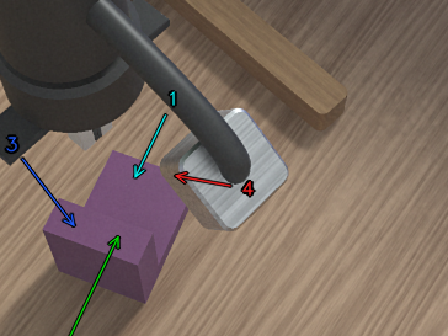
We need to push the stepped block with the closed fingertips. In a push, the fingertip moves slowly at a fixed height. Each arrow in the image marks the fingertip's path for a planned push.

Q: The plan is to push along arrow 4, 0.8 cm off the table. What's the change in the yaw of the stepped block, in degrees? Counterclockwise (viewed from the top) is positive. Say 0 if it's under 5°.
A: 21
